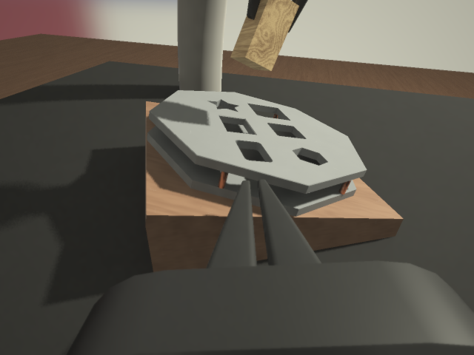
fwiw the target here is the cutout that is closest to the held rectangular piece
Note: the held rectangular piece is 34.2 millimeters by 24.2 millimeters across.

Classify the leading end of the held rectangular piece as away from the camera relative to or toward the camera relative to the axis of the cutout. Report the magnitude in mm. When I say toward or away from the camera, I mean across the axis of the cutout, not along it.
Hard to tell from this view: probably between 2.0 mm away and 13.0 mm away. A closer look or another angle would help.
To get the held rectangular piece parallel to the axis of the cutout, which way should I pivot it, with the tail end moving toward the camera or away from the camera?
Toward
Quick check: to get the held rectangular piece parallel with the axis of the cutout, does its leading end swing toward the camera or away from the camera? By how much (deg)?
Away, 16 deg
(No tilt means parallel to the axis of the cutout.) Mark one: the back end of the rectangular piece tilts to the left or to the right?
right
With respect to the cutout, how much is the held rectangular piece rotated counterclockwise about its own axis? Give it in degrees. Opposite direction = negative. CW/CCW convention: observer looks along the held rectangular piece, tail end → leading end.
1
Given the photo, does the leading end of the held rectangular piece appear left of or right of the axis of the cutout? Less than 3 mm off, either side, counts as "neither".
neither
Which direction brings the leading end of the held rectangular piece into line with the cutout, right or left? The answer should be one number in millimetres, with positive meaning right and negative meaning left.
1.3
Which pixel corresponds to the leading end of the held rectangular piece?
(250, 63)
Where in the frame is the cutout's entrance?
(236, 124)
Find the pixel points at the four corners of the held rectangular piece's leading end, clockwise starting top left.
(230, 57), (245, 57), (271, 71), (254, 69)
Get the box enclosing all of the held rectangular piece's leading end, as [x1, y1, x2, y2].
[230, 57, 271, 71]
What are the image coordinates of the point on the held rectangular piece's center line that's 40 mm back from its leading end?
(270, 13)
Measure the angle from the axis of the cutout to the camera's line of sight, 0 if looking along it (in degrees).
70 deg
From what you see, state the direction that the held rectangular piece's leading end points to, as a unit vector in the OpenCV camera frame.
[-0.39, 0.89, 0.22]
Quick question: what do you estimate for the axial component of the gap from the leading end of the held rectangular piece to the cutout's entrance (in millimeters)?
49.9 mm
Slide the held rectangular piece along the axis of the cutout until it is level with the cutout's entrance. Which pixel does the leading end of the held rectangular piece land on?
(236, 121)
